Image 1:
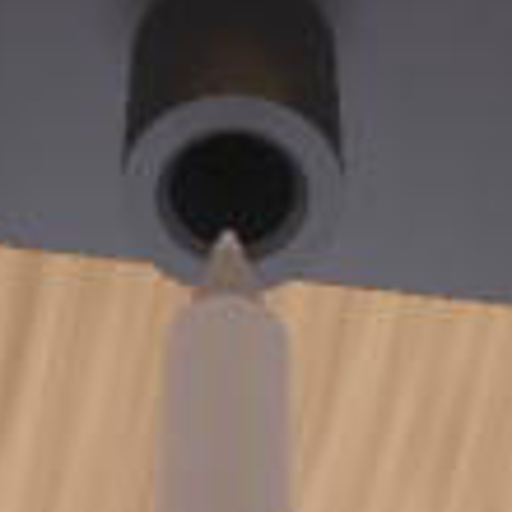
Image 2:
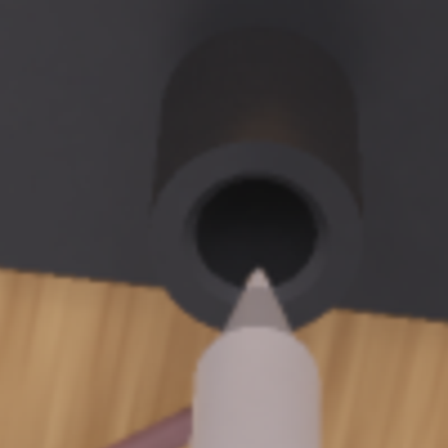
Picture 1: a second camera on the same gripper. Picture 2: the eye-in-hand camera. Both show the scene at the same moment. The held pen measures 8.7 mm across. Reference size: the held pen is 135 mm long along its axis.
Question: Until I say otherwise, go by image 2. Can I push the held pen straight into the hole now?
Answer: Yes. It's lined up and straight, so guide it straight in.
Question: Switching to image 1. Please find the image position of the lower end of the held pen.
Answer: (228, 236)
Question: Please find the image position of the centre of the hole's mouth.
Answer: (232, 196)
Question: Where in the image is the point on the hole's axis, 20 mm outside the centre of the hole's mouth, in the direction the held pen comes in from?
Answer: (230, 329)
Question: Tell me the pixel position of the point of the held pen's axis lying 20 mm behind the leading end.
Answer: (225, 376)
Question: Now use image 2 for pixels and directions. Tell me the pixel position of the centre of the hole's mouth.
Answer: (255, 240)
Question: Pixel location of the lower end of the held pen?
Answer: (258, 276)
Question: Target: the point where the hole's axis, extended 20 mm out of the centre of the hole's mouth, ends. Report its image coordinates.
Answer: (253, 362)
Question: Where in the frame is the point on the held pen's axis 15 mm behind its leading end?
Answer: (257, 371)
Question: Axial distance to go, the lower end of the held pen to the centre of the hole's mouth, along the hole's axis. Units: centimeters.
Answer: 0.63 cm
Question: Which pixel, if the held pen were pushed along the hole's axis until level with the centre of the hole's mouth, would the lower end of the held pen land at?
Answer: (259, 240)
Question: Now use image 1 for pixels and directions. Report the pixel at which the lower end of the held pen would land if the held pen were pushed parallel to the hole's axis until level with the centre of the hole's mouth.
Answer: (228, 196)
